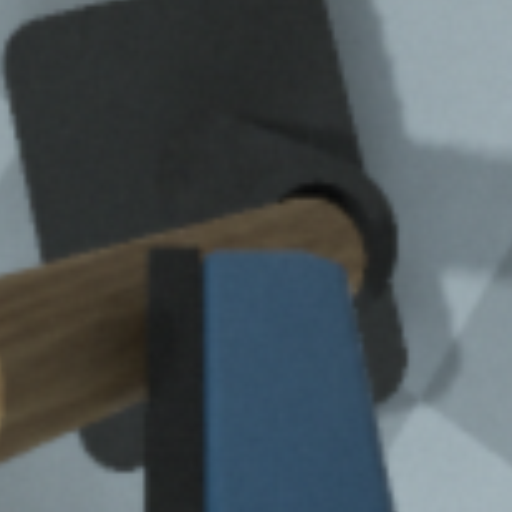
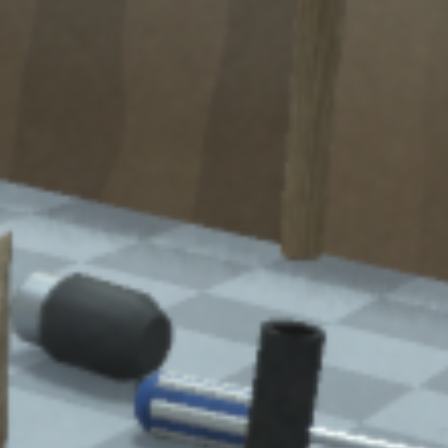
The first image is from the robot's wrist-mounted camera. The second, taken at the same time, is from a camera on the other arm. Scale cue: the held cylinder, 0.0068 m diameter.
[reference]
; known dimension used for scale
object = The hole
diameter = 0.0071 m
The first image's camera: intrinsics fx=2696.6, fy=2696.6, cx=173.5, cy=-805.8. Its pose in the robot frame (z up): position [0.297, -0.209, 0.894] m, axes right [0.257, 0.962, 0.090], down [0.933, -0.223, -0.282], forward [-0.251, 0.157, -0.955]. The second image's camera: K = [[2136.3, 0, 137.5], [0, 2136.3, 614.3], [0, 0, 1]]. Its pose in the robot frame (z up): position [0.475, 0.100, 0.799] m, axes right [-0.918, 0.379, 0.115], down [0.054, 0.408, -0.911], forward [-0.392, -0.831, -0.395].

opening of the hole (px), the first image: (318, 240)
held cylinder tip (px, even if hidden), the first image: (312, 257)
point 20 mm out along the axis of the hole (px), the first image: (368, 272)
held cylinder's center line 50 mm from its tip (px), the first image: (43, 351)
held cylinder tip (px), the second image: (301, 258)
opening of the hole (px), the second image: (293, 329)
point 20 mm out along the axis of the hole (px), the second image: (312, 203)
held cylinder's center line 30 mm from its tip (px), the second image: (314, 65)
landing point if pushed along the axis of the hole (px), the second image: (291, 325)
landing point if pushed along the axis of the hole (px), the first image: (288, 241)
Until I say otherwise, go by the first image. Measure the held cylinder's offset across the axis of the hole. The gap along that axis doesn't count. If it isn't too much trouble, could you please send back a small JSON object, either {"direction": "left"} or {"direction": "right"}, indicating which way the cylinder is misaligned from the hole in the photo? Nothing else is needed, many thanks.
{"direction": "left"}
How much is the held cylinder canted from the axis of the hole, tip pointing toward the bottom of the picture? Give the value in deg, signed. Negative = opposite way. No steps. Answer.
+1
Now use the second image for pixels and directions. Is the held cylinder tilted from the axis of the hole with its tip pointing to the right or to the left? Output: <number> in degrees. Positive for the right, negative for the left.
+4
